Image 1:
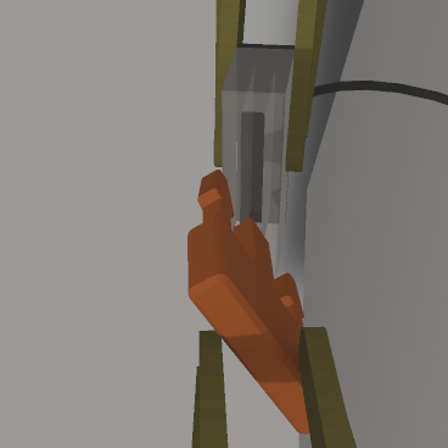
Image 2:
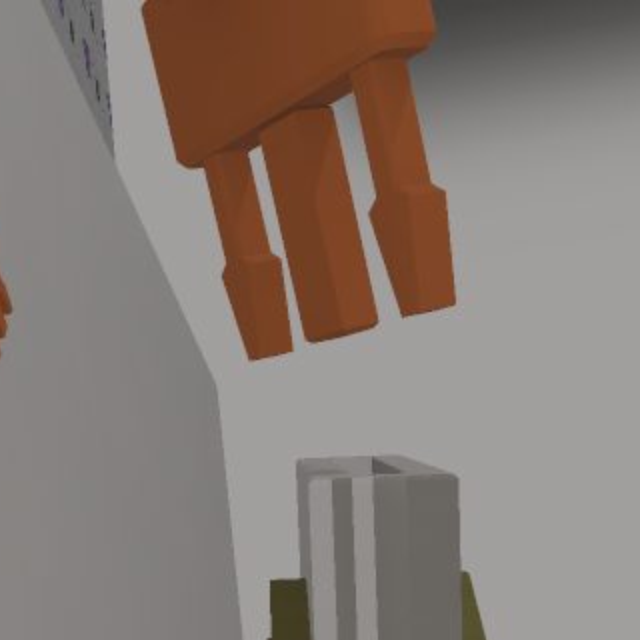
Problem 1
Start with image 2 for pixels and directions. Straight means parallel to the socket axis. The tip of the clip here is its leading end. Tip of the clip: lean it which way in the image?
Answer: Left

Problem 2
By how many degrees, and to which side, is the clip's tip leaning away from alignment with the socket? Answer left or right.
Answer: 11 degrees, right

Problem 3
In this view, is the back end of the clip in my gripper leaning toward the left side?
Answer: Yes

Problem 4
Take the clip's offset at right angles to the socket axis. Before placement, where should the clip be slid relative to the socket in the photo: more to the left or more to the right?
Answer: It should be slid more to the right.

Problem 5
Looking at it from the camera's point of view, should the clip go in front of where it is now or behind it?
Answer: front

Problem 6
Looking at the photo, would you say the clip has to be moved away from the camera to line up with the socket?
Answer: No

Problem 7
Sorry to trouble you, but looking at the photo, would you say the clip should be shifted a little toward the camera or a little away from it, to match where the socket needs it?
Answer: toward
